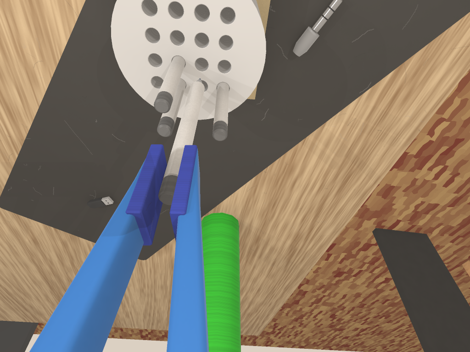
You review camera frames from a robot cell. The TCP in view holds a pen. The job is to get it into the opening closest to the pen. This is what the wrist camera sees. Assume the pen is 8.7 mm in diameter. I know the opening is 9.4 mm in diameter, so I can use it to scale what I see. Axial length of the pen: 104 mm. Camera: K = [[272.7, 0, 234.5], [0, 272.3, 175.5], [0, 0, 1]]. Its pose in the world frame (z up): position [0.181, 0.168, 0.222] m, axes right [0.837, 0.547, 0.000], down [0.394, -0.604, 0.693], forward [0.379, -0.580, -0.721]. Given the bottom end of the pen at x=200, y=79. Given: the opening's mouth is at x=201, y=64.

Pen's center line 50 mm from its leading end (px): x=188, y=122
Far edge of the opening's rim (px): x=200, y=71
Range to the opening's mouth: 20.6 cm
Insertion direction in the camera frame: [0.00, -0.69, 0.72]
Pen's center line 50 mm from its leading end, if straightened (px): x=191, y=120
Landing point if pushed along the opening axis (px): x=202, y=69
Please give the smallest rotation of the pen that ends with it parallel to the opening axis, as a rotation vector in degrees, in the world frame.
[-2, 1, 0]
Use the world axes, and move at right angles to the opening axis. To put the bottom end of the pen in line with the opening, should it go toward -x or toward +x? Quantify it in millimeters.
-x, 1.8 mm
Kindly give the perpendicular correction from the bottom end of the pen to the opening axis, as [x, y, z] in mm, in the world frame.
[-1.8, 2.6, 0.0]
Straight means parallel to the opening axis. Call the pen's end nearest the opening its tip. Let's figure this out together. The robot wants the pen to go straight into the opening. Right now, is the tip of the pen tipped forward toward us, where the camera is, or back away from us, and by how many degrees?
Forward toward us, 1.8 degrees.
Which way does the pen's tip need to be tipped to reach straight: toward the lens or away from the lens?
Away from the lens, by 1.8°.
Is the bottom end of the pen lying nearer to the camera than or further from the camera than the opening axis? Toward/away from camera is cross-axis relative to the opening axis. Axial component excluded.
Further
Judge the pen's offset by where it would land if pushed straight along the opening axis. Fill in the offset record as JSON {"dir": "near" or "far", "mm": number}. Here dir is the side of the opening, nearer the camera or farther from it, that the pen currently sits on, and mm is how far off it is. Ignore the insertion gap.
{"dir": "far", "mm": 3.0}
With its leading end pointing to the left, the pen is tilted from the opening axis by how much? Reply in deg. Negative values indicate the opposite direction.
-1.2
